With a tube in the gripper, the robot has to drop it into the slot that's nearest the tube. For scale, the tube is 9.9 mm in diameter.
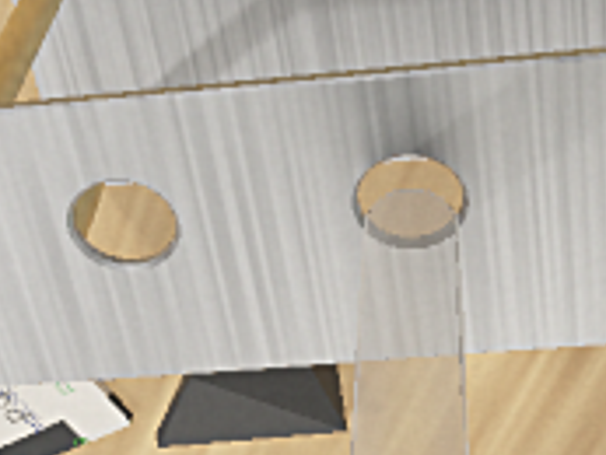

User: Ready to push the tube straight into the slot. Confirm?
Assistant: Yes. It's lined up and straight, so guide it straight in.
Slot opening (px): (410, 202)
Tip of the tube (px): (411, 223)
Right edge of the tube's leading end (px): (454, 224)
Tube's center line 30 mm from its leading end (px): (409, 433)
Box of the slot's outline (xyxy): [357, 158, 463, 245]
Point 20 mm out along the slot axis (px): (408, 327)
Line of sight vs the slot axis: 35.8 degrees
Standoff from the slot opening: 3.7 mm
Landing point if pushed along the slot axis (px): (411, 202)
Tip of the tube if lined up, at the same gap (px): (410, 223)
